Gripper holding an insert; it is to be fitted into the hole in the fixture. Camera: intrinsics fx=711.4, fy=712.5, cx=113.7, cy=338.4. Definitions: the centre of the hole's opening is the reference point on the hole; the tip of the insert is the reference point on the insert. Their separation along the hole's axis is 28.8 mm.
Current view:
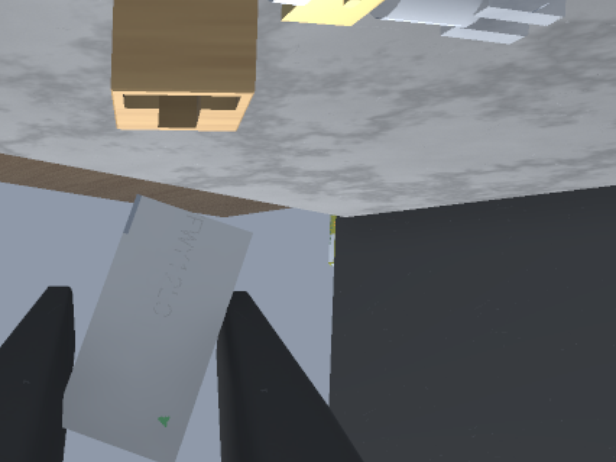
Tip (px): [189, 231]
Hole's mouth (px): [179, 112]
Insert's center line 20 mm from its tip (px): [157, 323]
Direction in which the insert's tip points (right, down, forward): [0.34, -0.93, 0.13]
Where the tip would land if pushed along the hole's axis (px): [194, 87]
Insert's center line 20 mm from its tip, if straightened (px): [186, 330]

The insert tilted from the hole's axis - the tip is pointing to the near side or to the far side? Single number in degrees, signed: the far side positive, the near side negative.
10

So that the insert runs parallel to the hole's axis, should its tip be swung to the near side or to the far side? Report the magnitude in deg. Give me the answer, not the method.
10° to the near side

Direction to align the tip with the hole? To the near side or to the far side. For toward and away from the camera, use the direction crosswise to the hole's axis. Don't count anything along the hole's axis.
Far side

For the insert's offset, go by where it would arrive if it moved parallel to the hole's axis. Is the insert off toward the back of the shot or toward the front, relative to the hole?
Toward the front

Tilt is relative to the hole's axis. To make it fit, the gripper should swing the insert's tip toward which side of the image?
Left

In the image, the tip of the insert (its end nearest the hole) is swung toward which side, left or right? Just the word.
right
